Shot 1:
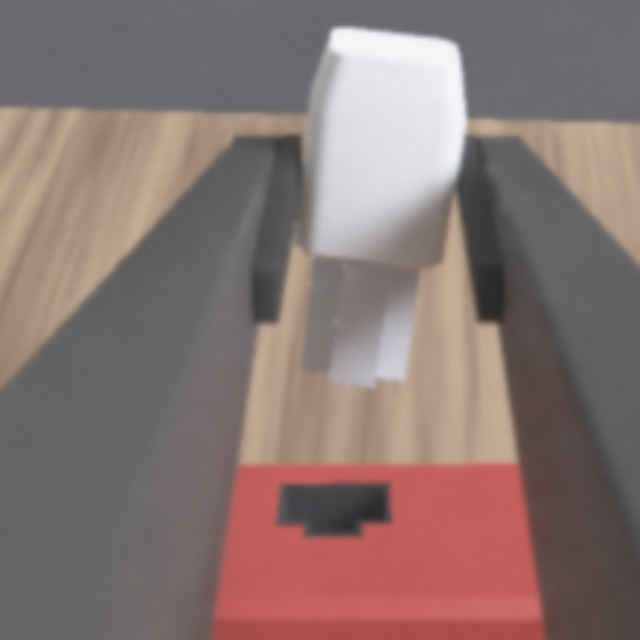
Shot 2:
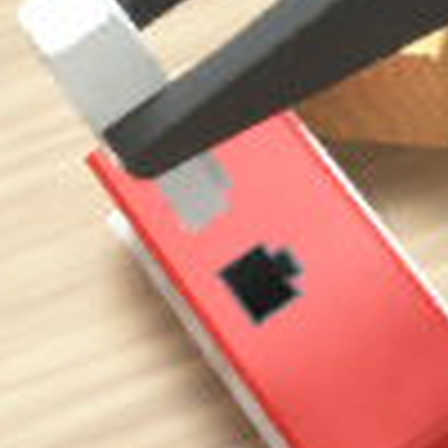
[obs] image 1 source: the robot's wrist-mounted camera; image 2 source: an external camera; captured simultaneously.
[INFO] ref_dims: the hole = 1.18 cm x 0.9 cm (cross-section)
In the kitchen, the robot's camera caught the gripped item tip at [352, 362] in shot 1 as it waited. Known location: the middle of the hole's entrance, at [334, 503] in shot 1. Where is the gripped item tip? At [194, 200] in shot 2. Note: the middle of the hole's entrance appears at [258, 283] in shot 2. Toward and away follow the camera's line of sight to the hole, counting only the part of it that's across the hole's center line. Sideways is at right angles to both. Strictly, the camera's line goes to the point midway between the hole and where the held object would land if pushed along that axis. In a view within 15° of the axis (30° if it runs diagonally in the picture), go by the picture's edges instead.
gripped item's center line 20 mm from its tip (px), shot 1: [374, 199]
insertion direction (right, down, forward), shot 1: [0.00, 0.94, 0.34]
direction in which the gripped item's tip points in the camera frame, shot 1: [-0.12, 0.94, 0.33]
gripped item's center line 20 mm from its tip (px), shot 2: [126, 101]
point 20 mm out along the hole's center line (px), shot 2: [201, 198]
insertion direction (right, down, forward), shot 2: [0.31, 0.58, 0.75]
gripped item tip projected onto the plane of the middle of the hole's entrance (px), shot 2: [246, 277]
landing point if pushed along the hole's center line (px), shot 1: [353, 499]

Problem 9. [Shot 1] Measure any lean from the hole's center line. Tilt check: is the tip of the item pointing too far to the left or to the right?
left

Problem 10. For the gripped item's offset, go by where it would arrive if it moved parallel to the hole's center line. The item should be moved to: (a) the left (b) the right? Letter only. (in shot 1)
a

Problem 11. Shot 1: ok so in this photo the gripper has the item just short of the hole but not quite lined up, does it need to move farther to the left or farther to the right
farther to the left

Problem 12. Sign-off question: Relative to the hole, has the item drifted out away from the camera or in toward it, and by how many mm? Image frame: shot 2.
Out away from the camera, 2.2 mm

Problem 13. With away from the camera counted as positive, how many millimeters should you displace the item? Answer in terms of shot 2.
-2.2 mm
